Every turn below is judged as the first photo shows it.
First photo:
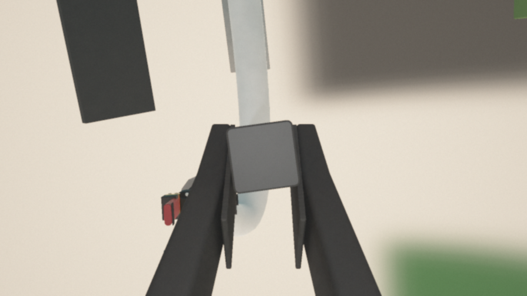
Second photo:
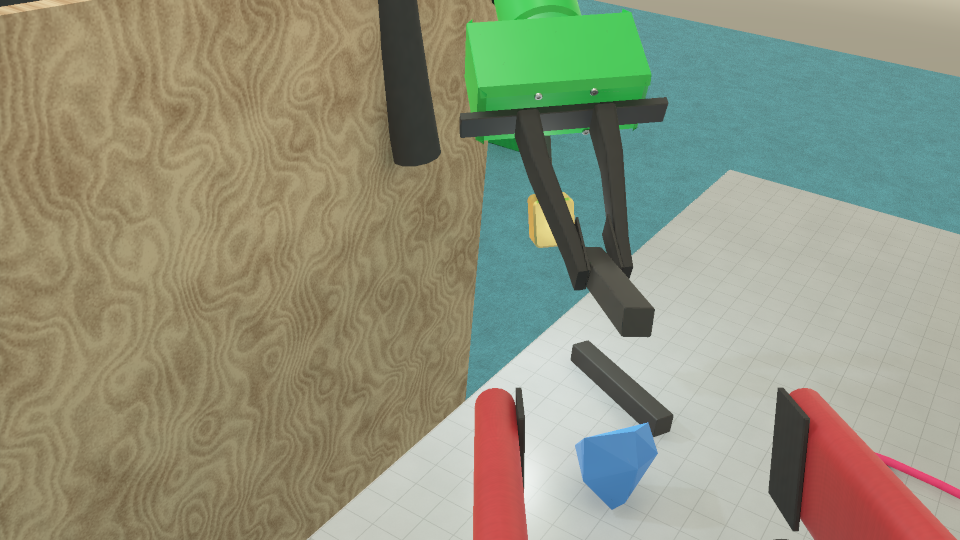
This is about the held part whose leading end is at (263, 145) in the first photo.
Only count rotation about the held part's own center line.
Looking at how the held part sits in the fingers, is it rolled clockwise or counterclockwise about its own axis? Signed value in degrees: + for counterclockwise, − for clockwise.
8
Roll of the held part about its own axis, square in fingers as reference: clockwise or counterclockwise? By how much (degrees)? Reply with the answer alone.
Counterclockwise, 8 deg
